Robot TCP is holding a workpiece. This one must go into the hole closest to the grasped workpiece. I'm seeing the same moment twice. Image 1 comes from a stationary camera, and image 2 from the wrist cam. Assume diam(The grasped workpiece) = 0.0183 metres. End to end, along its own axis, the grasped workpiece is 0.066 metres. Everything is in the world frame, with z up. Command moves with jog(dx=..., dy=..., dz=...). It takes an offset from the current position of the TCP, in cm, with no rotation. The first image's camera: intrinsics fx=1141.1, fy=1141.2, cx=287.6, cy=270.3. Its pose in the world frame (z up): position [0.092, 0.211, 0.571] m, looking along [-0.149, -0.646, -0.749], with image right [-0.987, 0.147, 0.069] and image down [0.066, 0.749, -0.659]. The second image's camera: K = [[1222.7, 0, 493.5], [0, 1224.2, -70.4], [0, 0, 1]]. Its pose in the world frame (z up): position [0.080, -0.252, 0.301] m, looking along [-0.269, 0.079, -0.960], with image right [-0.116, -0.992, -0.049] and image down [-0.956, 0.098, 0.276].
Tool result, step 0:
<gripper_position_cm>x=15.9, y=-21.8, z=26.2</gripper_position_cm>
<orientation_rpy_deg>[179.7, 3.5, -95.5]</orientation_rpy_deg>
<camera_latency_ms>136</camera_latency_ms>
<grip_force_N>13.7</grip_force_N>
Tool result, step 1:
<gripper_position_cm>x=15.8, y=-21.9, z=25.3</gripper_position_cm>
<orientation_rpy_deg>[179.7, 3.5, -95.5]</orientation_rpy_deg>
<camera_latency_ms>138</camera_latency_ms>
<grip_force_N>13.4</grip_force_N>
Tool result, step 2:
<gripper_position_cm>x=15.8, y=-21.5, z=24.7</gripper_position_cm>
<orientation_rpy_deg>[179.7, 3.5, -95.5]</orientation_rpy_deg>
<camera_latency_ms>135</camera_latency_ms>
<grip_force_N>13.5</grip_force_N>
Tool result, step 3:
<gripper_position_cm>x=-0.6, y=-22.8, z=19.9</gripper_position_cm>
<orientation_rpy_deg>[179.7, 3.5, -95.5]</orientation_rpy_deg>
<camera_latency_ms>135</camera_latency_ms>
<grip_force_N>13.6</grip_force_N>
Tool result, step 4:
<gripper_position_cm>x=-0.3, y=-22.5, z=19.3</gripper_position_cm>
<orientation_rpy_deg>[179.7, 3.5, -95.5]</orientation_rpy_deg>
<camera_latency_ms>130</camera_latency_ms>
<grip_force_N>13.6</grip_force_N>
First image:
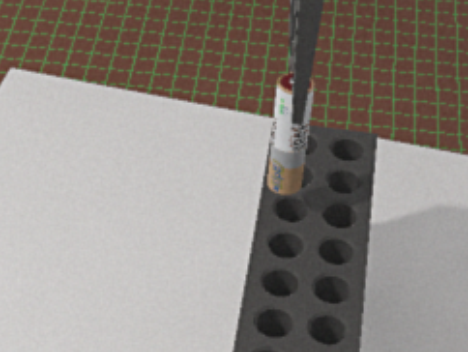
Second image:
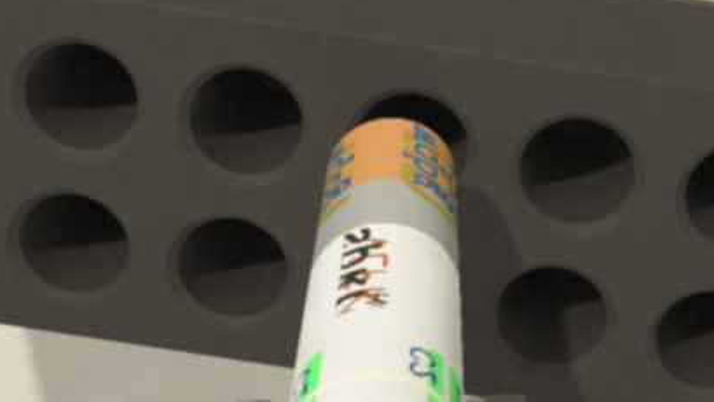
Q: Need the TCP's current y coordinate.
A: -22.5
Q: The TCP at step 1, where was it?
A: x=15.8, y=-21.9, z=25.3
